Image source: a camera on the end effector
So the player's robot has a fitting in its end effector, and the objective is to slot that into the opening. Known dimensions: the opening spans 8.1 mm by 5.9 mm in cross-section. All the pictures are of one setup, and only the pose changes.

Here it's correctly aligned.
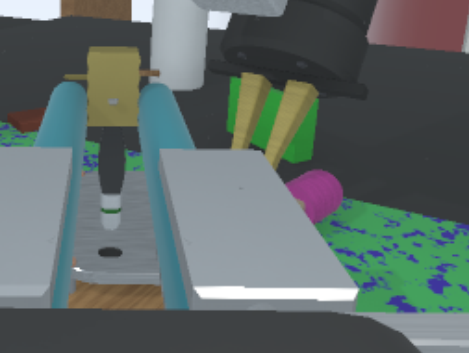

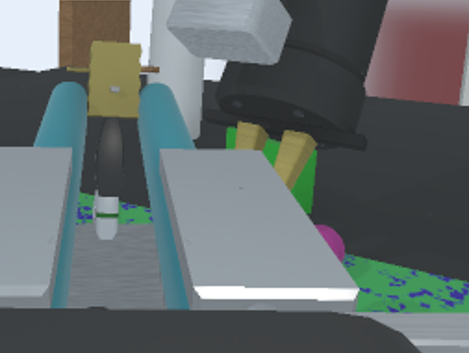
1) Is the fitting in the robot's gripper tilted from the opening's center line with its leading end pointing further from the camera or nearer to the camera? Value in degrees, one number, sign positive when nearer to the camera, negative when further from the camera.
16

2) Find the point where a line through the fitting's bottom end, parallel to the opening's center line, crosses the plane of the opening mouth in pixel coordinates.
[104, 311]
